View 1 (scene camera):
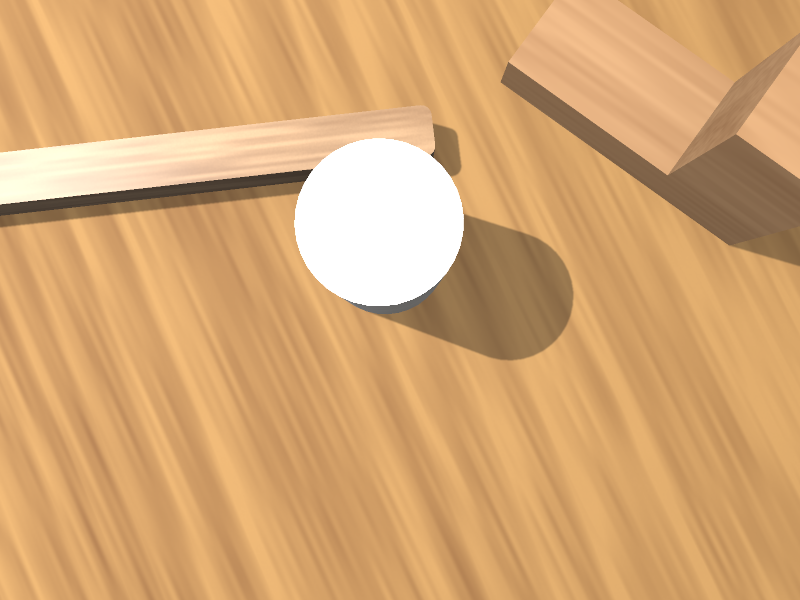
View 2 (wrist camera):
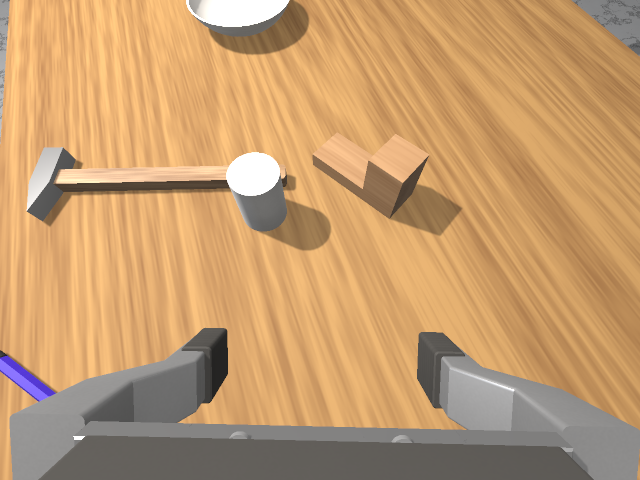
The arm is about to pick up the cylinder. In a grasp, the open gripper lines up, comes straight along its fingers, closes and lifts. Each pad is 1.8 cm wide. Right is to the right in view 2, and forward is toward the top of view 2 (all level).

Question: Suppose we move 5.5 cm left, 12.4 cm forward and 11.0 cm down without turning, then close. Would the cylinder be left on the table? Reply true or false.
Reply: true
